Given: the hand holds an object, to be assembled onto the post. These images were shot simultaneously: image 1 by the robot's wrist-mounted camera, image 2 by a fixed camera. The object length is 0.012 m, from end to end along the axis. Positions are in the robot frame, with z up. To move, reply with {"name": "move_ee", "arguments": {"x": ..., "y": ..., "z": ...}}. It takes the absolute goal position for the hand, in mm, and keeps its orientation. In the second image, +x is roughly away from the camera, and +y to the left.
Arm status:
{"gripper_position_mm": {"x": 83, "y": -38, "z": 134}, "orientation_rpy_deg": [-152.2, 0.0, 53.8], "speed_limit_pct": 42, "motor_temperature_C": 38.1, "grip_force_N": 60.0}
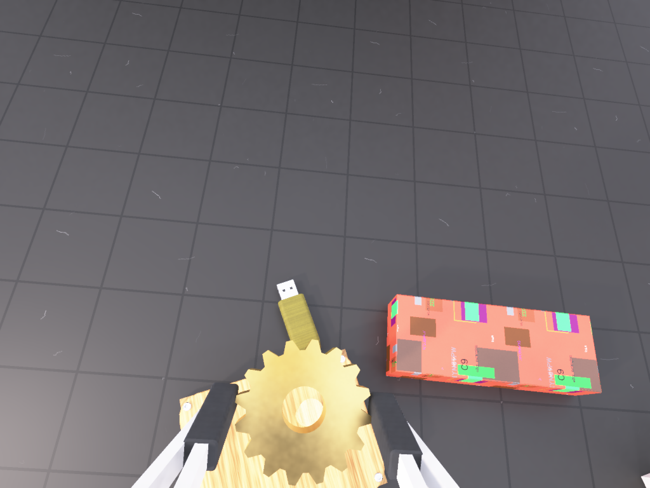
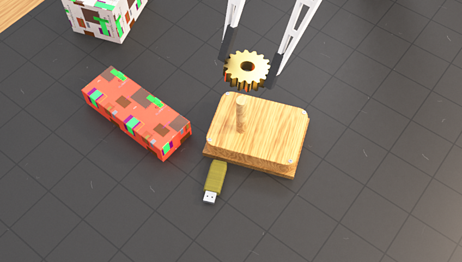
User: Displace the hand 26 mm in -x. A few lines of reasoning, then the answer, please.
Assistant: Now at {"x": 83, "y": -38, "z": 134}
Move by {"x": -26, "y": 0, "z": 0}
x: 83 - 26 = 57
y: -38 + 0 = -38
z: 134 + 0 = 134
=> {"name": "move_ee", "arguments": {"x": 57, "y": -38, "z": 134}}
